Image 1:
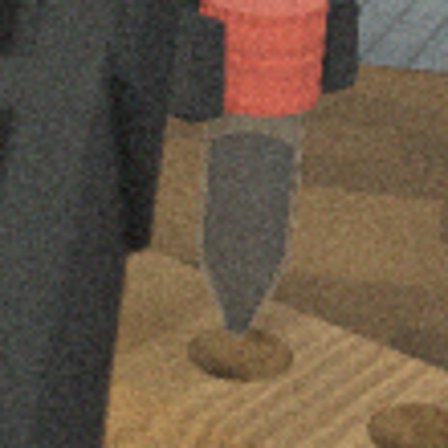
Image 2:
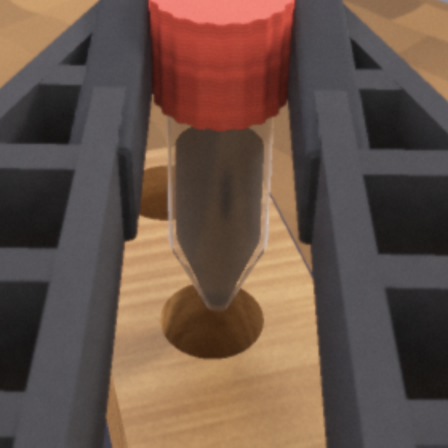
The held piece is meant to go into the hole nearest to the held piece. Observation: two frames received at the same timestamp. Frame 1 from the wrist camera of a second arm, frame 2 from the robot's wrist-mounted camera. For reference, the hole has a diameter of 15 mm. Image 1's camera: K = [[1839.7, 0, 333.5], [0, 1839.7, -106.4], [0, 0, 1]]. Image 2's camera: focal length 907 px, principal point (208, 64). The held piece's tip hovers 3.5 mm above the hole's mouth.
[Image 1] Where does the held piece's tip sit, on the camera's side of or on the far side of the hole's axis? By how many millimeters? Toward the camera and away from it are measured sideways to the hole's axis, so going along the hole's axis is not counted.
0 mm
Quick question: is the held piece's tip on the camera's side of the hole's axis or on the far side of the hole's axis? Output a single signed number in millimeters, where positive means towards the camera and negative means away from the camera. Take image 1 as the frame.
0
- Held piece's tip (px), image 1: (236, 331)
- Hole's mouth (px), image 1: (240, 353)
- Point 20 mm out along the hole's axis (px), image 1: (251, 222)
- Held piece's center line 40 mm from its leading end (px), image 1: (259, 62)
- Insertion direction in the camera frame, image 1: [-0.09, 0.96, 0.27]
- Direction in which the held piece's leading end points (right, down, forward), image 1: [-0.09, 0.96, 0.26]
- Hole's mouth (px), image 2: (212, 318)
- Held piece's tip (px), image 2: (217, 302)
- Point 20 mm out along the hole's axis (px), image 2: (213, 211)
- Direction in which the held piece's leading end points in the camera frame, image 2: [0.00, 0.86, 0.51]
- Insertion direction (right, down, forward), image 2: [-0.01, 0.86, 0.51]
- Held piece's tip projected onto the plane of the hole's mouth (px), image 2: (217, 320)
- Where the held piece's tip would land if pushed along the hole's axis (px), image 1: (234, 354)
